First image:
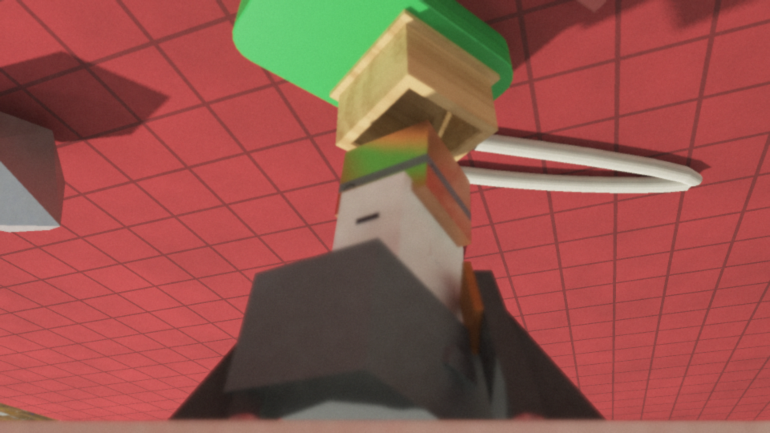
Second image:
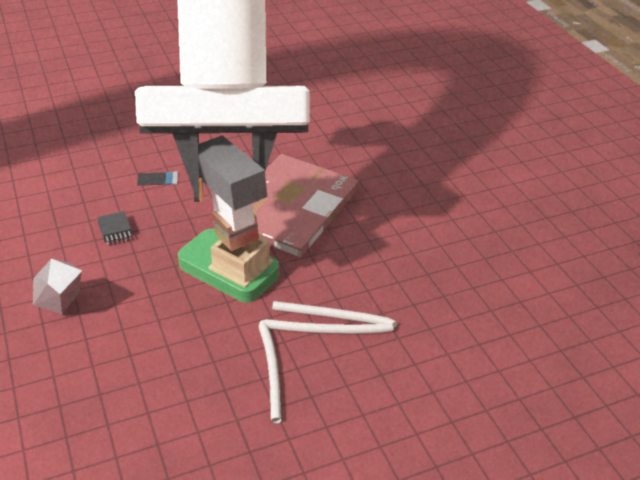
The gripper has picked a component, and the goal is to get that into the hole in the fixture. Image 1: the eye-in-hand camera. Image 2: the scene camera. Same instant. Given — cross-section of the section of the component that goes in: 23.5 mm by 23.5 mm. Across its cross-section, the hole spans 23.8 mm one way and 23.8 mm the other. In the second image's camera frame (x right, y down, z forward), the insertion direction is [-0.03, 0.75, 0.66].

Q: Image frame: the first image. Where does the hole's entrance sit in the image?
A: (415, 137)

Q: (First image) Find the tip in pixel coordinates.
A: (408, 163)

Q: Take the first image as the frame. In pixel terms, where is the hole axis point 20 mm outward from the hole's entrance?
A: (418, 198)

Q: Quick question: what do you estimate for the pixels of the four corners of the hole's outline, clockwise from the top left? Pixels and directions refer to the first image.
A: (353, 143), (409, 89), (479, 131), (420, 177)

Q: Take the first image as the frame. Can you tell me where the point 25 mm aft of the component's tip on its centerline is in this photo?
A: (403, 242)

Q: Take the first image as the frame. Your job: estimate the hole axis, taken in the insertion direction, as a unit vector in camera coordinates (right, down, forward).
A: [0.00, -0.82, 0.57]

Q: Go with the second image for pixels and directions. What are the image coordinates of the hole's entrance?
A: (240, 244)

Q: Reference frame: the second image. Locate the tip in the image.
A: (237, 237)

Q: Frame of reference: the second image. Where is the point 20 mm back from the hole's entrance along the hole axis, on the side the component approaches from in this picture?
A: (239, 223)

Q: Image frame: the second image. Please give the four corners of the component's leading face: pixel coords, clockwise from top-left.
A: (216, 235), (242, 224), (258, 239), (231, 251)

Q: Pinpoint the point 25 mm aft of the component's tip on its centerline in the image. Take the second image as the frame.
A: (233, 209)

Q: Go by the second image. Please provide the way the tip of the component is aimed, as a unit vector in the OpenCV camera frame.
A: [0.05, 0.79, 0.62]

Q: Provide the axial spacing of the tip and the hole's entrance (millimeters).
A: 7.8

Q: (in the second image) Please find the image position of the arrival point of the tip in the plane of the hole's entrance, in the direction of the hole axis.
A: (237, 245)

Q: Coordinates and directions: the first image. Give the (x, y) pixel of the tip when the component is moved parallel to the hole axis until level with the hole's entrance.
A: (408, 141)

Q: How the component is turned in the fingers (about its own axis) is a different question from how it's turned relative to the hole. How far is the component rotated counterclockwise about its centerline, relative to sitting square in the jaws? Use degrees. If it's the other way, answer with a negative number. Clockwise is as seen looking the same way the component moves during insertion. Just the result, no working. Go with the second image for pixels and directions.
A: 31

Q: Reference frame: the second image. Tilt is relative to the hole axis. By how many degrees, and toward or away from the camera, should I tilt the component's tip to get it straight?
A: 3 degrees, away from the camera.

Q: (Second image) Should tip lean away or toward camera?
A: away

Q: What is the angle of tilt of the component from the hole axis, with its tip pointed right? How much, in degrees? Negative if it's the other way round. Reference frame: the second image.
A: 4

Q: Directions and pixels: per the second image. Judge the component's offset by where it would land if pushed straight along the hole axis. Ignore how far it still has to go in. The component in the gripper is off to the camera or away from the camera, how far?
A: To the camera, 1.4 mm.

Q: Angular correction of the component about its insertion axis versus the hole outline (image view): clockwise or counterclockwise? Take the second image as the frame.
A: counterclockwise

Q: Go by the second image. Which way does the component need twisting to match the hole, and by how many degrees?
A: Counterclockwise, 21°

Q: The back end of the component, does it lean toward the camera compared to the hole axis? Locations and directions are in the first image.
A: yes

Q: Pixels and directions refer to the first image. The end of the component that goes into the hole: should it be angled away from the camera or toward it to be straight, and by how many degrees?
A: Toward the camera, 4°
